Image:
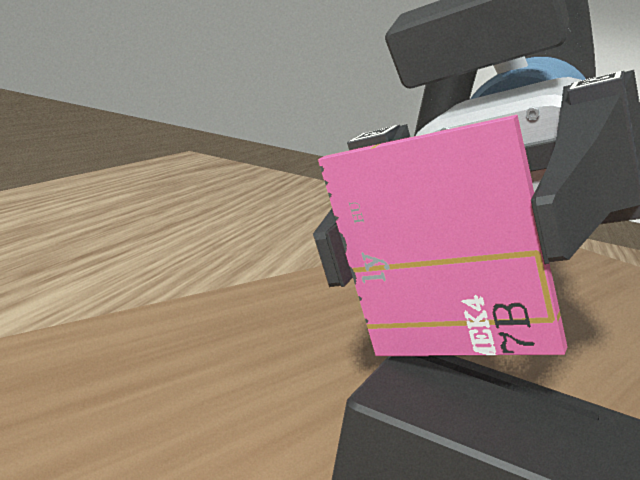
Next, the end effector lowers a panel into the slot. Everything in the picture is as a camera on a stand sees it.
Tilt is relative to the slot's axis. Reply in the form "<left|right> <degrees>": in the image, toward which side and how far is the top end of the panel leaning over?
left 25

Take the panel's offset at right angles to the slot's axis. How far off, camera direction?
13.1 mm too close to the camera.

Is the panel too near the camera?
Yes

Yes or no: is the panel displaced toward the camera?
Yes

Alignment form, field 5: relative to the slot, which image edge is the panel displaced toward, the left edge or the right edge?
Left edge

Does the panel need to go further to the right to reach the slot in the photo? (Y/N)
Y

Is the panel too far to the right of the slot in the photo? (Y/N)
N

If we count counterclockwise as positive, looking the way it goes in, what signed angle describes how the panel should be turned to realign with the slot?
5°

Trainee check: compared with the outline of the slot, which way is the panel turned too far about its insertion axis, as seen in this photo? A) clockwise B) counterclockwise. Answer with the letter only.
A

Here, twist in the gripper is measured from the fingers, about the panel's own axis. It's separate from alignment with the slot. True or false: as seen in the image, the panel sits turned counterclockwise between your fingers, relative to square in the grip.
False
